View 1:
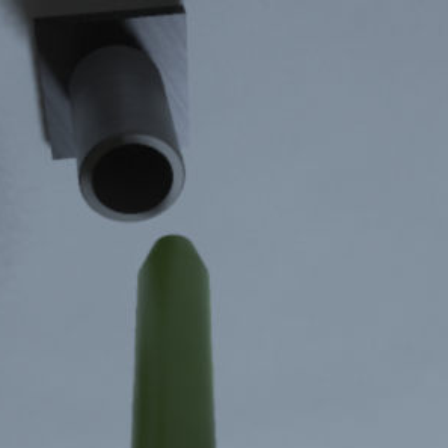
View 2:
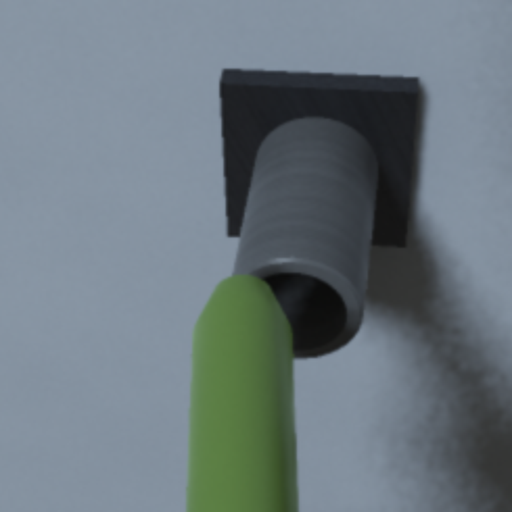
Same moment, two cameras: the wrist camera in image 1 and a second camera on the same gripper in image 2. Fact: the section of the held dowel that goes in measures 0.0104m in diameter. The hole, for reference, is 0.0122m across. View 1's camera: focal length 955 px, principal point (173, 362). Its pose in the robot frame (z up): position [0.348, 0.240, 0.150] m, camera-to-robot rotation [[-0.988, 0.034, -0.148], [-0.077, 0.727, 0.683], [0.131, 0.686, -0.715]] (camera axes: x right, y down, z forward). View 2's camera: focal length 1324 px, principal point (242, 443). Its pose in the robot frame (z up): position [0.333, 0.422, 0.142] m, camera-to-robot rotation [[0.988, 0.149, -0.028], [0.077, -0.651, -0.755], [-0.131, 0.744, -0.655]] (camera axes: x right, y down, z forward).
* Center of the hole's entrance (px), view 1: (132, 179)
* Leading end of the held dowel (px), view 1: (173, 251)
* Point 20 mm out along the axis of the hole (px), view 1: (147, 263)
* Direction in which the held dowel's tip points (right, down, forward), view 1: [0.00, -0.72, 0.69]
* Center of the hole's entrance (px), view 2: (294, 312)
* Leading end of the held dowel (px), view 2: (242, 298)
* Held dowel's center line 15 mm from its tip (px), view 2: (242, 395)
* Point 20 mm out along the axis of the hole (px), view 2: (274, 440)
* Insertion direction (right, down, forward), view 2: [0.13, -0.74, 0.65]
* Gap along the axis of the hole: 7 mm
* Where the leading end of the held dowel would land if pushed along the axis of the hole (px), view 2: (250, 254)
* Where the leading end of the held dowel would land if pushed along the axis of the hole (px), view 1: (167, 223)
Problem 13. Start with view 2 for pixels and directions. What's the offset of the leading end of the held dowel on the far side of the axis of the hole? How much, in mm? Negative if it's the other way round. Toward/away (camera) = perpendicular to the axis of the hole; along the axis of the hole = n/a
-8
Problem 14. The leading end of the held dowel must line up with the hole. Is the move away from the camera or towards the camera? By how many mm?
8 mm away
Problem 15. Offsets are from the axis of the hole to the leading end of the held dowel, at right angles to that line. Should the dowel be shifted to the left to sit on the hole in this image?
No
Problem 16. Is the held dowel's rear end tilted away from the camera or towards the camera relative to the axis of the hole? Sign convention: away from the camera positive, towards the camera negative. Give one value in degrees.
-3
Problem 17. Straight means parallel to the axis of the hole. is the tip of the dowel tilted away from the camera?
yes
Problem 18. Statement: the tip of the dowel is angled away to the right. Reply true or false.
false
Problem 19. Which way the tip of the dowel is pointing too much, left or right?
It points too much to the left.
